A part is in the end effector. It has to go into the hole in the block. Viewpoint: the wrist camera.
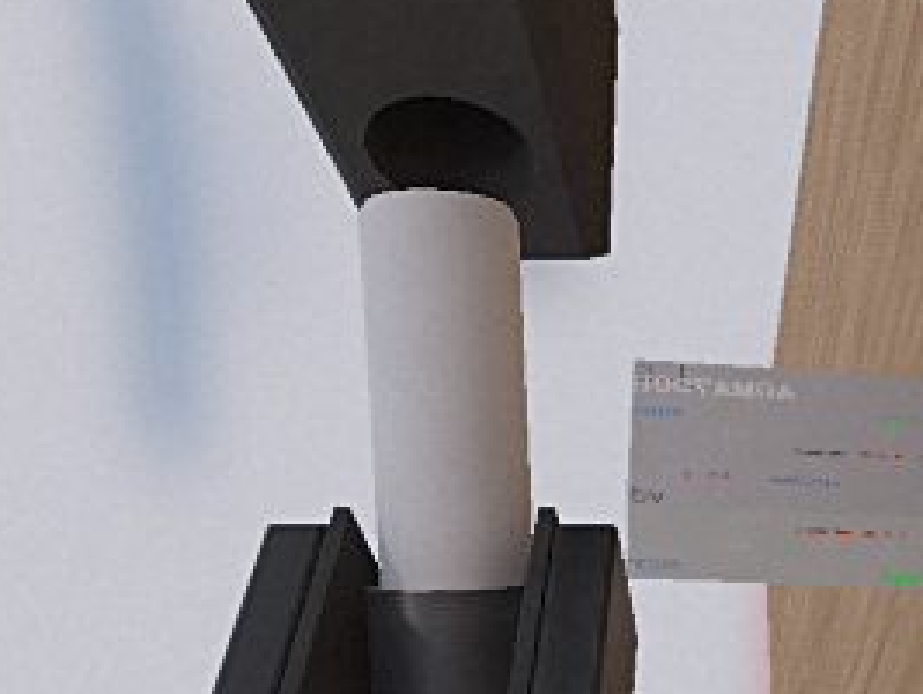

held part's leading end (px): (439, 208)
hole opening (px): (452, 157)
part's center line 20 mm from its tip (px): (452, 462)
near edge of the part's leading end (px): (444, 190)
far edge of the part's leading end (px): (434, 225)
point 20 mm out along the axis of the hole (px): (433, 373)
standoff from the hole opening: 6 mm
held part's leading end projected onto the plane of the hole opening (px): (444, 142)
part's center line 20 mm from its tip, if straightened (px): (418, 436)

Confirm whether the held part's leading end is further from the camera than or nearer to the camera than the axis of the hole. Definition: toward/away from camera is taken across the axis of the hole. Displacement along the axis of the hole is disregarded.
nearer

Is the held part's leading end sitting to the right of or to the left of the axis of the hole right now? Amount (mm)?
1 mm left

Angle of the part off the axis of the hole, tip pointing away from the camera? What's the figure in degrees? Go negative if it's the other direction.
-22

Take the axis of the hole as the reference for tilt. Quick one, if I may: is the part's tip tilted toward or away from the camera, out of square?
Toward

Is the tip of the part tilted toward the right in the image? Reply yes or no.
no

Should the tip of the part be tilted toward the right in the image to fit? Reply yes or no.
yes
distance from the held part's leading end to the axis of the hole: 2 mm
